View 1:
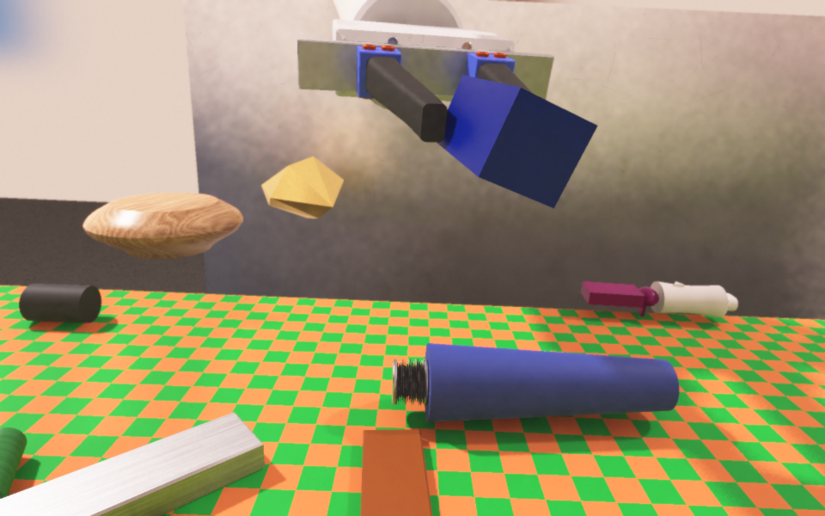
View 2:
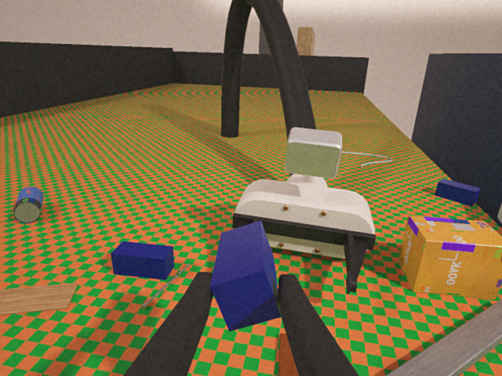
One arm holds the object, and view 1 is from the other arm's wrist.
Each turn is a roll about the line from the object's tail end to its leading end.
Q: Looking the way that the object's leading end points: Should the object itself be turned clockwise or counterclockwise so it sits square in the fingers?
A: clockwise
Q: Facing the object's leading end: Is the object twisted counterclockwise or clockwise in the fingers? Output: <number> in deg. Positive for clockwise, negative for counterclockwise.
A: 20.4
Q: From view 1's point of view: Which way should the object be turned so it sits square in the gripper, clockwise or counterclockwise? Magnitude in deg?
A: counterclockwise, 20.4°
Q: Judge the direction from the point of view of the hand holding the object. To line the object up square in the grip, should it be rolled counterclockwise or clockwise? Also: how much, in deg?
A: clockwise, 20.4°
